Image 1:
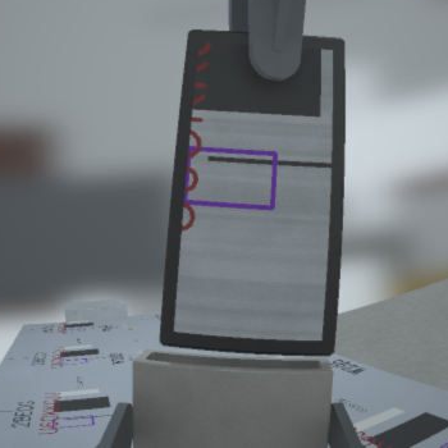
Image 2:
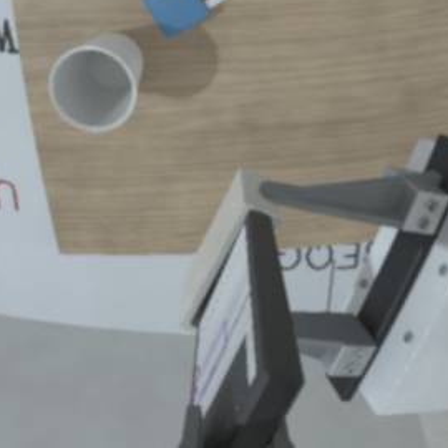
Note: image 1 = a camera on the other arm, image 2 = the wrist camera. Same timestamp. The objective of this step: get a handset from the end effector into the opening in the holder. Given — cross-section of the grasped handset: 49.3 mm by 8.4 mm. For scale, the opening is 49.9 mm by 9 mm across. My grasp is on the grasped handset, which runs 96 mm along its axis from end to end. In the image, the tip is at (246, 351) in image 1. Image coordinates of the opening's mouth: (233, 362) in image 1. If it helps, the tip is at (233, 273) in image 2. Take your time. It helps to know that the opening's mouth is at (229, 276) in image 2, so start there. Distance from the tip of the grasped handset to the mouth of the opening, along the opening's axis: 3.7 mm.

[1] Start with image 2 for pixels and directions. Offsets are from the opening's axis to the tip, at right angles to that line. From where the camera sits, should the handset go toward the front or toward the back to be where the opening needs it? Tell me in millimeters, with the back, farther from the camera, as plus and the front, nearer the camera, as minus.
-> +3.3 mm
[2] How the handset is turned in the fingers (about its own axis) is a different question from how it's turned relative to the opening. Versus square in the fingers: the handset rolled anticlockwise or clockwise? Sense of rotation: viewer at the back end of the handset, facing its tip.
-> clockwise
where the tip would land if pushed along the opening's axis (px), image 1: (246, 363)
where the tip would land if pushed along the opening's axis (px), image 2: (233, 268)
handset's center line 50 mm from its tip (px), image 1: (258, 181)
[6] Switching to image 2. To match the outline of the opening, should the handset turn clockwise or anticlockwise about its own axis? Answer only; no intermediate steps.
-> clockwise
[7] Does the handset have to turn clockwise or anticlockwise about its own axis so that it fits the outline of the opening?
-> clockwise
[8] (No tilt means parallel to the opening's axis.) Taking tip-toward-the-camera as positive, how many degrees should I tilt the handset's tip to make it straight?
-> 3 degrees
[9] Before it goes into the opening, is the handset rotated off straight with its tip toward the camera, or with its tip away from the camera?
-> It's rotated with its tip away from the camera.
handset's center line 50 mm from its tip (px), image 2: (234, 350)
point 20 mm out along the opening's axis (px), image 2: (229, 305)
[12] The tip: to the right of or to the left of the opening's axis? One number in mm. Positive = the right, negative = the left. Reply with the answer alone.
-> +1.5
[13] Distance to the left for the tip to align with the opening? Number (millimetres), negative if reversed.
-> +1.5
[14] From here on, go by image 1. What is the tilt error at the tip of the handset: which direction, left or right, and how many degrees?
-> Left, 2°
